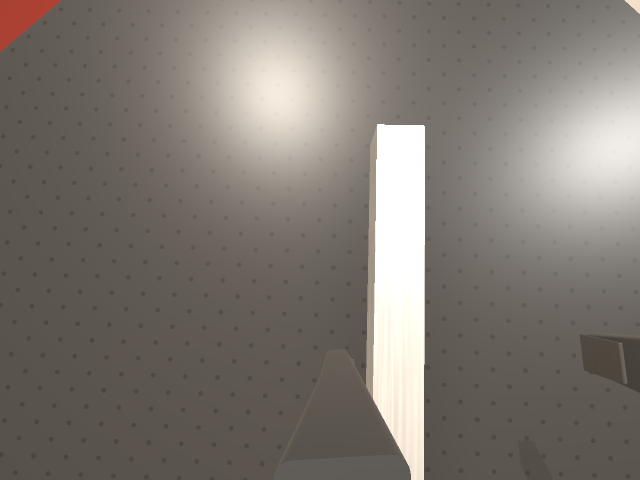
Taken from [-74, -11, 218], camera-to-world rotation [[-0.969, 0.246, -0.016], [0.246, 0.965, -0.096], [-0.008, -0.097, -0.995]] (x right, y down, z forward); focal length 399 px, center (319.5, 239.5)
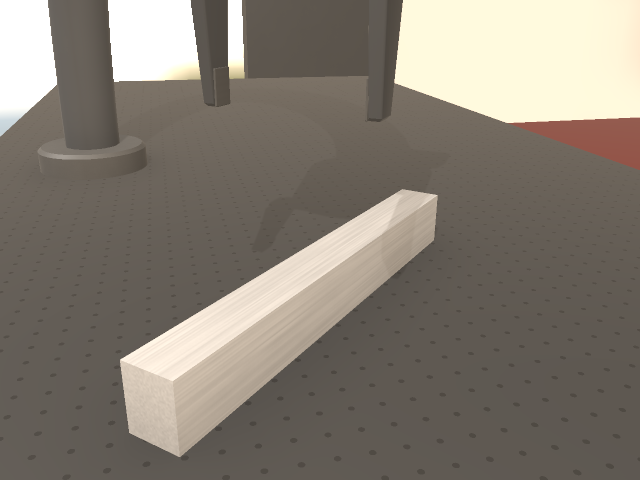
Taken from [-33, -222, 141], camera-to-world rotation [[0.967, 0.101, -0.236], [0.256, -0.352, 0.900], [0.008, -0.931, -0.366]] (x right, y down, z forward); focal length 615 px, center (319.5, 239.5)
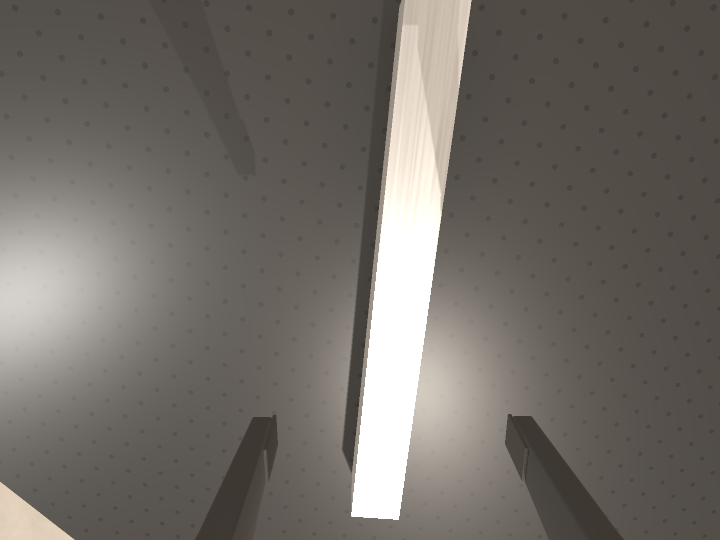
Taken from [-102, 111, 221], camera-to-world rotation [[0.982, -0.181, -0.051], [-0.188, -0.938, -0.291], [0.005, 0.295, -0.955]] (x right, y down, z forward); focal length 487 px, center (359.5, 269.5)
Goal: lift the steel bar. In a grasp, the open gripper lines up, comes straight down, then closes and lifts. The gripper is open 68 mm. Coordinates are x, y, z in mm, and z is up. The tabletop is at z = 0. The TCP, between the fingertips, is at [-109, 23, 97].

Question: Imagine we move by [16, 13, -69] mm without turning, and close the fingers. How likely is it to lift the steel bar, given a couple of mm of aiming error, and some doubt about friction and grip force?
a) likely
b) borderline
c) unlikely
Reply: b

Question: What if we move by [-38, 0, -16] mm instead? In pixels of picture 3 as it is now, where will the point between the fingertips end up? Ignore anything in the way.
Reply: [276, 417]

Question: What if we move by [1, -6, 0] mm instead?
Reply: [397, 445]
